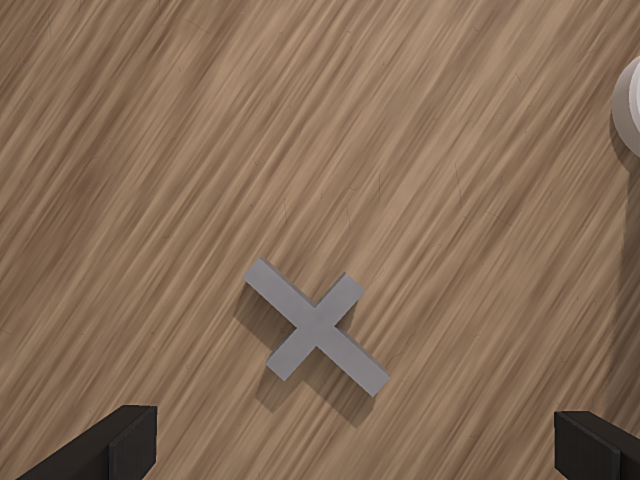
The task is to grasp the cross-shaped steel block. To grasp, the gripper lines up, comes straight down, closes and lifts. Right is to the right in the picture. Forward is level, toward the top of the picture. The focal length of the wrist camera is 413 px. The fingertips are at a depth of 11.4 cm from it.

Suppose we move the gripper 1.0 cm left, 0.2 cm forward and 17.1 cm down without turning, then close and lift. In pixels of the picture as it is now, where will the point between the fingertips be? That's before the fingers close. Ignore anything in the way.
(320, 323)

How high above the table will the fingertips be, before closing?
1.4 cm

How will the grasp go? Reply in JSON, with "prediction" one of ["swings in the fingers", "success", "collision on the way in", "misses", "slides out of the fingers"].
{"prediction": "success"}

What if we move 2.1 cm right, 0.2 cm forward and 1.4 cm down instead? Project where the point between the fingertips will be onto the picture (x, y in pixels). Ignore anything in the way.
(418, 409)

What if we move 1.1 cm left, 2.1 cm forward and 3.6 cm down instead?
(315, 333)

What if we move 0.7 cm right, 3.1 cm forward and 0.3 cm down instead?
(379, 319)

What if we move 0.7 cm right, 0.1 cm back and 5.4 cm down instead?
(362, 378)
